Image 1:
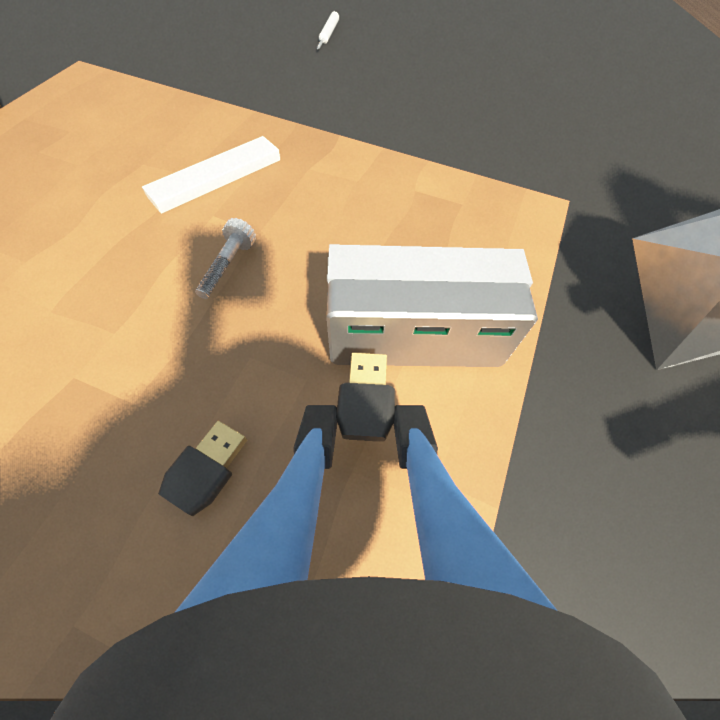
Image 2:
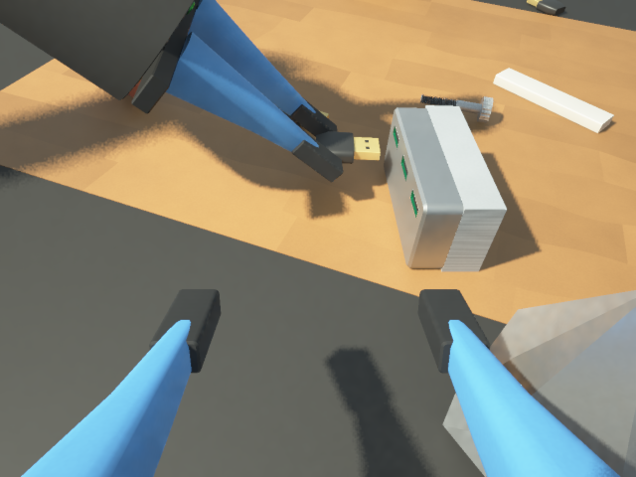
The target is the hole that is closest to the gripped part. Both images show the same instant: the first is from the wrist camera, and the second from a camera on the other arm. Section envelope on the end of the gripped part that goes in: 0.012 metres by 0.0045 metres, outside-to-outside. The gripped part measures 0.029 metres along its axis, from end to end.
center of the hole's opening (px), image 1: [366, 329]
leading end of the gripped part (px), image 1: [369, 356]
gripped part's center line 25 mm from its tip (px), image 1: [364, 425]
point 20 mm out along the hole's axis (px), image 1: [366, 382]
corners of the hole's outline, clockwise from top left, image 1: [348, 325], [384, 326], [383, 333], [348, 333]
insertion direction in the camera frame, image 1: [0.00, -0.88, 0.47]
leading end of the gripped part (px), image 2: [378, 149]
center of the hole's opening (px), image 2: [395, 136]
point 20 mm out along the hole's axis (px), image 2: [352, 135]
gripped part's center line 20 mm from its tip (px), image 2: [335, 147]
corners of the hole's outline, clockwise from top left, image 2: [394, 124], [399, 140], [397, 149], [392, 133]
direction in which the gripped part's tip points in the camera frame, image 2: [1.00, 0.04, 0.02]
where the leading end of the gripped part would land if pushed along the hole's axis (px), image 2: [394, 149]
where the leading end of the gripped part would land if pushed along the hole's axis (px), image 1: [369, 339]
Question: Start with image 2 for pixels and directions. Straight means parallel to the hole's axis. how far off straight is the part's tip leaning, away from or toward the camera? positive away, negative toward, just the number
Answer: -3.7°
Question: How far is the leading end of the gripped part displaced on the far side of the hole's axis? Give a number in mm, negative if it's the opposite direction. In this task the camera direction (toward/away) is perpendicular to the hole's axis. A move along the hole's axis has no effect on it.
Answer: 2.3
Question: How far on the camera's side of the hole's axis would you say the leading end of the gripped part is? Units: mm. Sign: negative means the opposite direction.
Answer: -2.3
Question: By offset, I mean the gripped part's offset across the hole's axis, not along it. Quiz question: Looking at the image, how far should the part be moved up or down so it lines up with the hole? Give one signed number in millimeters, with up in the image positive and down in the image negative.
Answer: +5.7 mm
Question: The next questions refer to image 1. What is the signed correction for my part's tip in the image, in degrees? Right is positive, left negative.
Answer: -3.9°
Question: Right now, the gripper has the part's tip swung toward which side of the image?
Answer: Right
